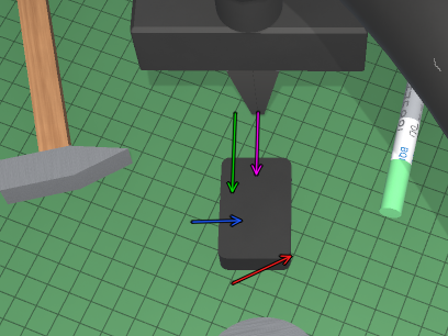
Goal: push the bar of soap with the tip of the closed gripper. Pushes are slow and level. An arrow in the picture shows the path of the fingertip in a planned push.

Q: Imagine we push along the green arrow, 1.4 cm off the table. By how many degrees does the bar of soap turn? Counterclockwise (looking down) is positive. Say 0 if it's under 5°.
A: 11
